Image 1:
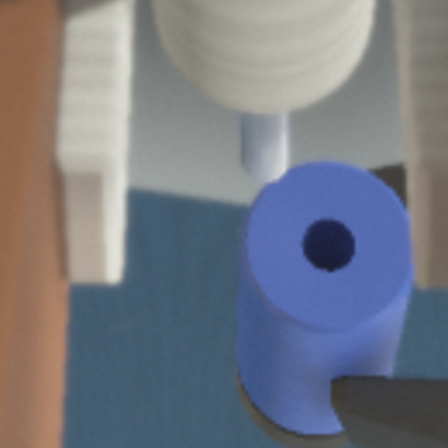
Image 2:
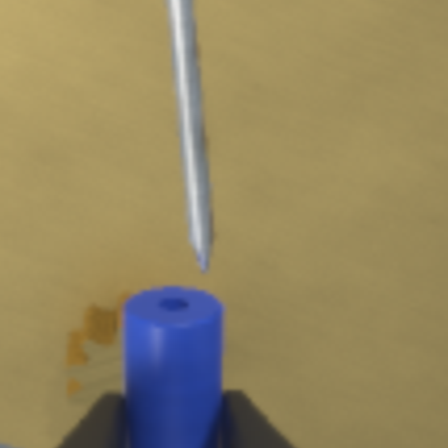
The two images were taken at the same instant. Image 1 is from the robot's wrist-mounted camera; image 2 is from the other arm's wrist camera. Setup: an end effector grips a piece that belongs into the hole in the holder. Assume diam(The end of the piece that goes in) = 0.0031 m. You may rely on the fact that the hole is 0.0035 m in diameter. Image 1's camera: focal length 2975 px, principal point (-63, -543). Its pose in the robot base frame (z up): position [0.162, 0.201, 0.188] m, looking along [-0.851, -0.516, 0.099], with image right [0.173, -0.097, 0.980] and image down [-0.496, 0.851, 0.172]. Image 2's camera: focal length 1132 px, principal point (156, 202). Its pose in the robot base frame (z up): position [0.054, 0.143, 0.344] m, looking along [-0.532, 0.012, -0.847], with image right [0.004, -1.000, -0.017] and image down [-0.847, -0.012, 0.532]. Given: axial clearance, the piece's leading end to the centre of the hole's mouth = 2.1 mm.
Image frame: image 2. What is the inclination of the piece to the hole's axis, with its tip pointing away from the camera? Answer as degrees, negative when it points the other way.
-1
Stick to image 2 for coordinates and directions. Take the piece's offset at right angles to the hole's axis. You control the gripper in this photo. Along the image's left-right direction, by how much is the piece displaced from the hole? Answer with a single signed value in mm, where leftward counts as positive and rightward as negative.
-3.7 mm
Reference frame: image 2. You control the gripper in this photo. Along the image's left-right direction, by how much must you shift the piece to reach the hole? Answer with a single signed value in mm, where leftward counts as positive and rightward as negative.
+3.7 mm
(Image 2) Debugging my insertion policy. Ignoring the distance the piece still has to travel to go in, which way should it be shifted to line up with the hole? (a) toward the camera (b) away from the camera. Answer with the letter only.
a
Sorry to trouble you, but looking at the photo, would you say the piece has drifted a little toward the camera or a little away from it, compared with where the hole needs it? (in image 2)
away
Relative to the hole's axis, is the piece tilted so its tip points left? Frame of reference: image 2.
No
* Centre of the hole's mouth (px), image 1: (328, 245)
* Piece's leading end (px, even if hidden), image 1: (265, 174)
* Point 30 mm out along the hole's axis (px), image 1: (348, 96)
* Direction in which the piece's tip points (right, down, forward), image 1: [0.10, 0.43, 0.90]
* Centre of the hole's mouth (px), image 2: (173, 304)
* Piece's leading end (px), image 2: (205, 273)
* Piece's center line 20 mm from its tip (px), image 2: (190, 107)
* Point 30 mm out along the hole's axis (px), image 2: (171, 45)
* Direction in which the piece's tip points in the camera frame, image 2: [0.10, 0.95, 0.29]
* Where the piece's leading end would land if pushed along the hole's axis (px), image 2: (205, 290)
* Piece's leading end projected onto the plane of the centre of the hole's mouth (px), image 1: (264, 183)
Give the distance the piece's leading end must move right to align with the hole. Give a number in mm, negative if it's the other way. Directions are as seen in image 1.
4.5
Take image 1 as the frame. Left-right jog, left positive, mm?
-4.5 mm
